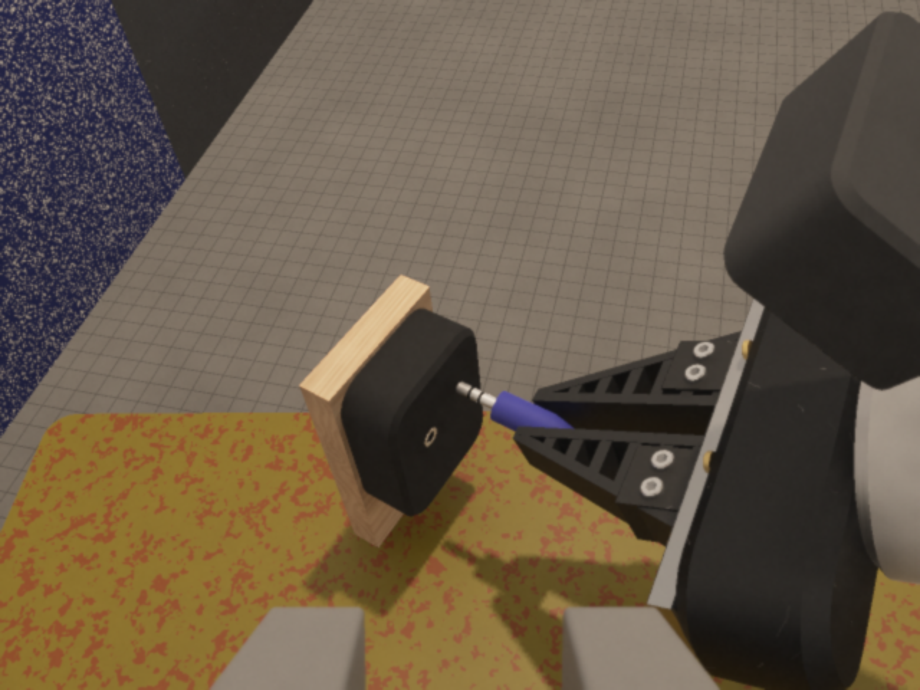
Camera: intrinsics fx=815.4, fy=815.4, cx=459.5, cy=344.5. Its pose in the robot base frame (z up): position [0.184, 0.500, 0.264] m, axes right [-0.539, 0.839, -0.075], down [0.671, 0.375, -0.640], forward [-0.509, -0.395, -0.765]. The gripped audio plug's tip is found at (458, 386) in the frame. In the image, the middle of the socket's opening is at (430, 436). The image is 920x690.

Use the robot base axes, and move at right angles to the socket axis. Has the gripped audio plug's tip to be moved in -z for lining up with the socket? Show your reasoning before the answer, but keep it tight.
Move down in the image ≈ 16.9 mm, along [0.88, 0.00, -0.48]
Move away from the camera ≈ 2.3 mm, along [-0.48, 0.00, -0.88]
z: 16.9 × -0.48 + 2.3 × -0.88 = -10.1 mm
Answer: Yes

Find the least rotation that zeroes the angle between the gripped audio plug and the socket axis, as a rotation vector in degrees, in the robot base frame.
[0, 0, 0]

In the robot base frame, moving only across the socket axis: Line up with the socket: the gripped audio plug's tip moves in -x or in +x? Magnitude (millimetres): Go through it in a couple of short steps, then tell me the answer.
Move down in the image ≈ 16.9 mm, along [0.88, 0.00, -0.48]
Move away from the camera ≈ 2.3 mm, along [-0.48, 0.00, -0.88]
x: 16.9 × 0.88 + 2.3 × -0.48 = 13.8 mm
Answer: +x, 13.8 mm

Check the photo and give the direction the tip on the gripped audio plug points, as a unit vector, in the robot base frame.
[0.00, -1.00, 0.00]

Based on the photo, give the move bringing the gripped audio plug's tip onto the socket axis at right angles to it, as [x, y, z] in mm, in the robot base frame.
[13.8, 0.0, -10.1]

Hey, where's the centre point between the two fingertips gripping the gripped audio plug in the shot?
(533, 426)

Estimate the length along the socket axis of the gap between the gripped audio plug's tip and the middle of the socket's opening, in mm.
1.8 mm

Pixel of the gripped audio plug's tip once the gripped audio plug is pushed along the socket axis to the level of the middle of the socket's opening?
(453, 384)

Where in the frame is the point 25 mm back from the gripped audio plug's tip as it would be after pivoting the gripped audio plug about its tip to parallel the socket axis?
(532, 421)
